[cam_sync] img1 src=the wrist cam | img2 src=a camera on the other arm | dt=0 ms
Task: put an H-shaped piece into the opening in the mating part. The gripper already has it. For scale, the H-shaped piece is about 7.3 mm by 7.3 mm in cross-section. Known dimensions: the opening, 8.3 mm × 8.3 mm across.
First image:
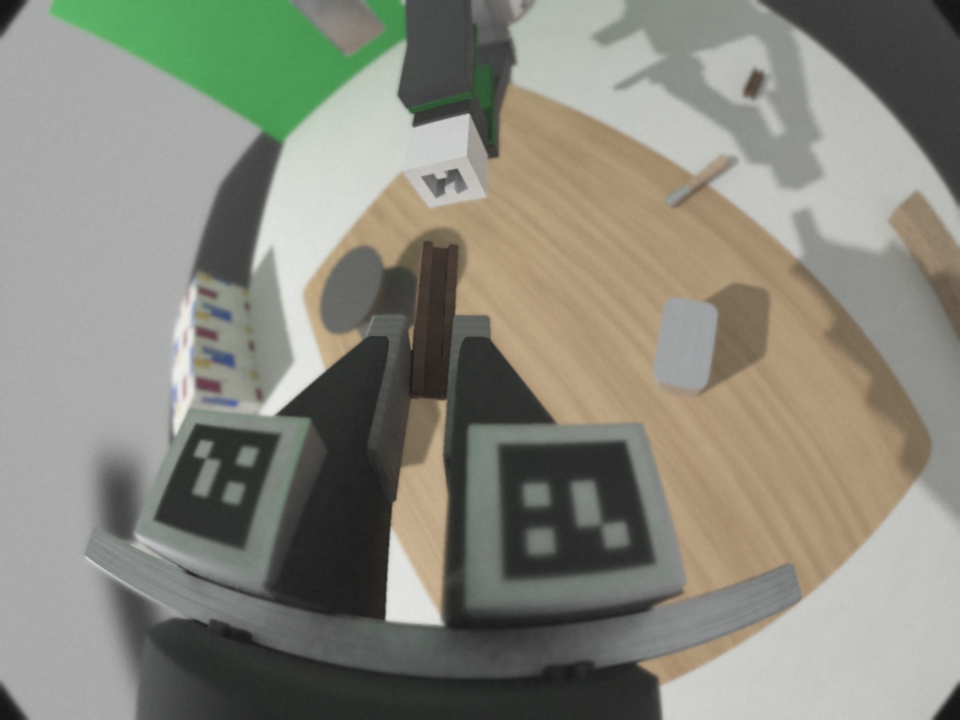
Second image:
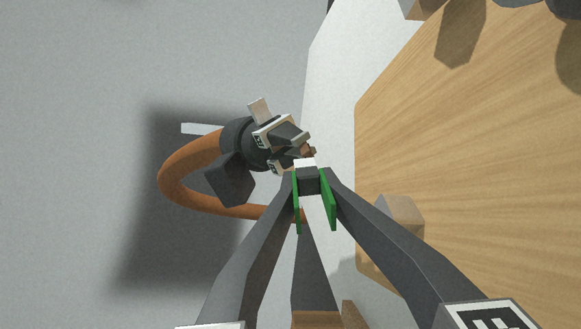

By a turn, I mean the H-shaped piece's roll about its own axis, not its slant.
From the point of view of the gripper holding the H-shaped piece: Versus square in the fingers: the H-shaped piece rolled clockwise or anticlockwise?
clockwise
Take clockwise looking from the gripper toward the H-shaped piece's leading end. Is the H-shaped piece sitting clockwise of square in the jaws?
yes
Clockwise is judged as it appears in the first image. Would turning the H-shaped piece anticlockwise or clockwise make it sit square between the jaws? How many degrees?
14° anticlockwise
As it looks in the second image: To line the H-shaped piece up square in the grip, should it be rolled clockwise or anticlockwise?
clockwise
